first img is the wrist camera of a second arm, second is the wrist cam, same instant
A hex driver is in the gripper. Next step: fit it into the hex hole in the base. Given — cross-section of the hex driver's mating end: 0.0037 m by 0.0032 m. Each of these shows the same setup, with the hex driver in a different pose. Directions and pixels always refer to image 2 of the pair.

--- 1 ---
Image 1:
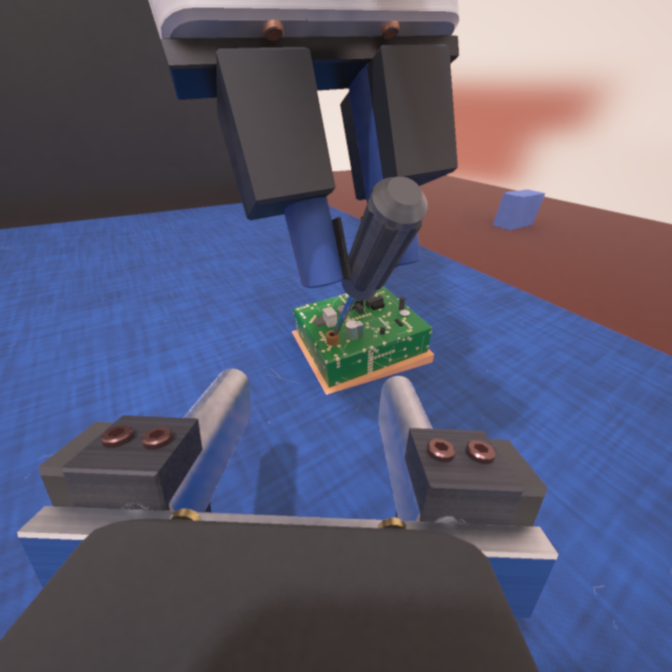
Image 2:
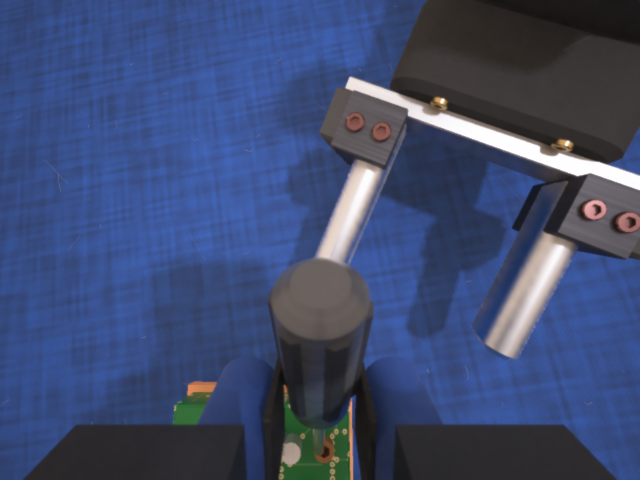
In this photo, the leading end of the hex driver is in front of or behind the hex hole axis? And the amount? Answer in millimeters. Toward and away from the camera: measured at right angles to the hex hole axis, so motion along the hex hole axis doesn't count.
In front, 1 mm
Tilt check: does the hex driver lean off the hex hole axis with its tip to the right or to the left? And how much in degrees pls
Left, 1°
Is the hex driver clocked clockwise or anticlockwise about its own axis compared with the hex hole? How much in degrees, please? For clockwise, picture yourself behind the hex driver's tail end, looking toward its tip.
Anticlockwise, 13°
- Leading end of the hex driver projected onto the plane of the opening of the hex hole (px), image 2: x=319, y=449

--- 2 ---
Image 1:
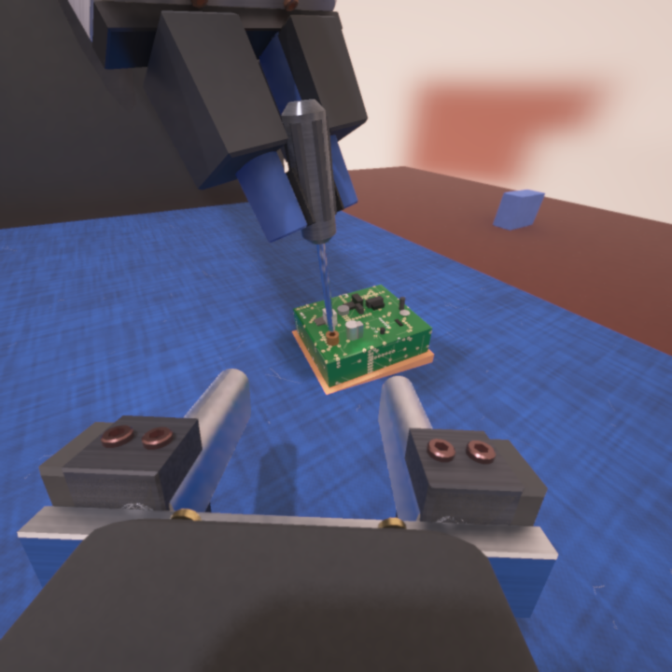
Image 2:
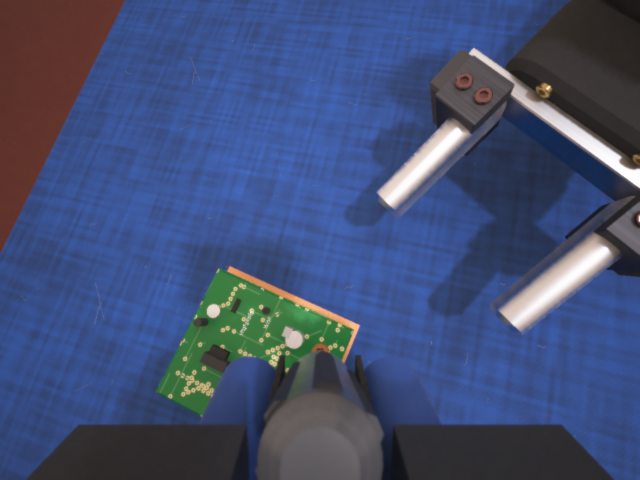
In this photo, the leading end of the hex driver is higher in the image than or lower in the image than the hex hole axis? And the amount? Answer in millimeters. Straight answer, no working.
0 mm
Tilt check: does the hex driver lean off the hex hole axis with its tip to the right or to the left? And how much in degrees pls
Left, 3°
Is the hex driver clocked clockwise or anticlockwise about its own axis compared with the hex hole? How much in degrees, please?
Anticlockwise, 8°
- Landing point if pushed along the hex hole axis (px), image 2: x=320, y=353
